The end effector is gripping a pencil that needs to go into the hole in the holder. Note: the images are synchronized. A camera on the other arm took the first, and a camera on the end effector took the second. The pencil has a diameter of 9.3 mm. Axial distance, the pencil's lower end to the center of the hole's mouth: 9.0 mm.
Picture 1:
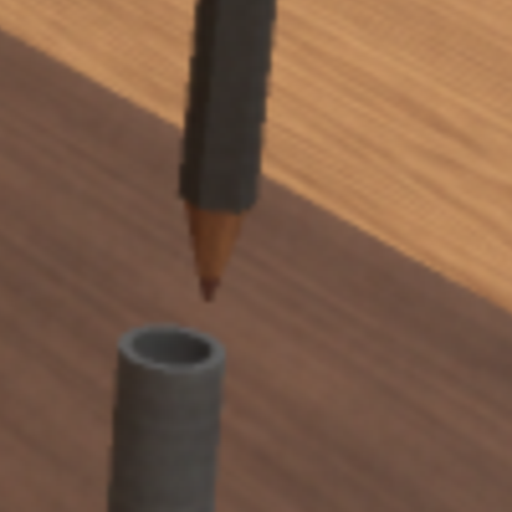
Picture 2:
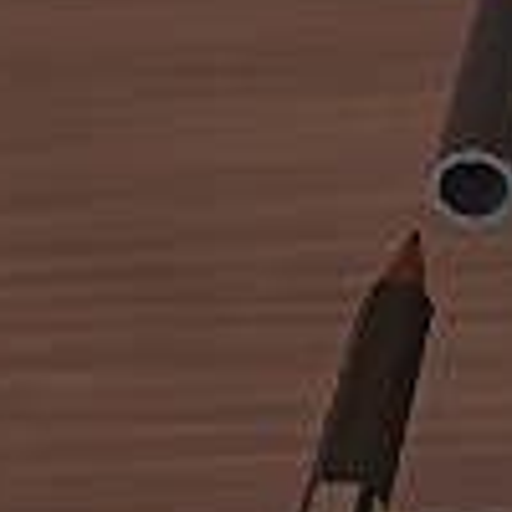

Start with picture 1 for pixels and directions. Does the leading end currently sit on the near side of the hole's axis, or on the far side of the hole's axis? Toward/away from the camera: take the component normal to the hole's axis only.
Near side
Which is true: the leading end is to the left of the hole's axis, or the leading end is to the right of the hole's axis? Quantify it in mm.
3.8 mm right
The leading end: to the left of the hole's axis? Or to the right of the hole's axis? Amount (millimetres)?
3.8 mm right
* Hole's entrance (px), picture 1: (171, 347)
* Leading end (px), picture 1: (207, 300)
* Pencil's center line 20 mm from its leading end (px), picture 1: (222, 141)
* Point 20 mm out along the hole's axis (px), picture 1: (182, 194)
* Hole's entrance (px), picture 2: (474, 188)
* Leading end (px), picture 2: (416, 233)
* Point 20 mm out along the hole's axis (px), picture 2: (451, 291)
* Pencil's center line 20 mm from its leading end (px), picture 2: (385, 350)
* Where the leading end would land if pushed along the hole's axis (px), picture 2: (428, 190)
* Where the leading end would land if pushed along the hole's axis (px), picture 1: (202, 369)
